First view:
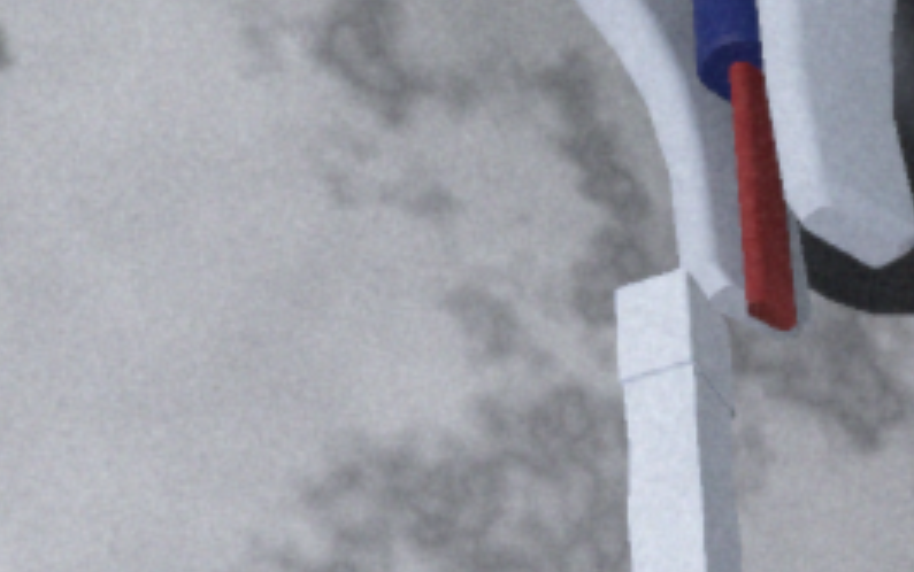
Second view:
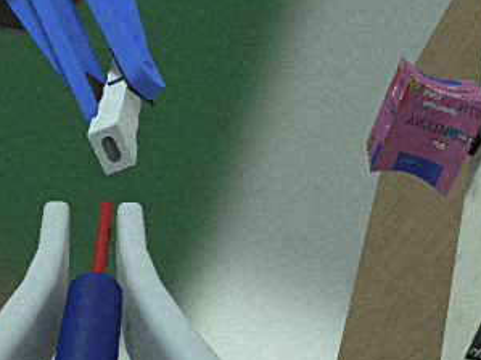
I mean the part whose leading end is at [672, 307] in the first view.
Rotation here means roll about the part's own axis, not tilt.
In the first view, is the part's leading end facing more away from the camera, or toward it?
away
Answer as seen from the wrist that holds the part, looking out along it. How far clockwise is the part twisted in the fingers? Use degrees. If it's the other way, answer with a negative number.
-22
